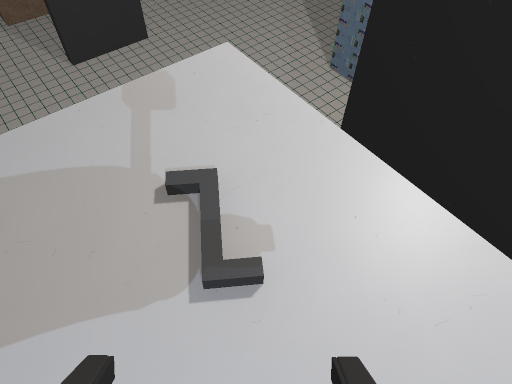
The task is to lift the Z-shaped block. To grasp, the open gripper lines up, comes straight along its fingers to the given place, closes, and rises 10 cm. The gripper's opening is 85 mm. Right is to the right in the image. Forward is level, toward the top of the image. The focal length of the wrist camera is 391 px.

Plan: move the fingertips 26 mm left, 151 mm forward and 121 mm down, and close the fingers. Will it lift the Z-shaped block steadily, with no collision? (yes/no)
yes

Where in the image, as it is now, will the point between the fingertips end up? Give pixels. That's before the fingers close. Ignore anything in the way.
(209, 218)

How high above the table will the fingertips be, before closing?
11 mm

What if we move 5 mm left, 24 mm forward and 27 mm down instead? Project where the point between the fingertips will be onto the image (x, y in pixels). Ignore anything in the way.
(219, 328)

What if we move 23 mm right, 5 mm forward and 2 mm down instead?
(281, 354)

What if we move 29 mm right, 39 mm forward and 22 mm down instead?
(288, 295)

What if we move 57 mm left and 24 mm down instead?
(95, 380)

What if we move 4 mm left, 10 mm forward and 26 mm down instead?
(218, 357)

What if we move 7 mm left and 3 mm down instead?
(206, 369)

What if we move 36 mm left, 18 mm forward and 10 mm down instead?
(144, 327)

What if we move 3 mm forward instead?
(223, 358)
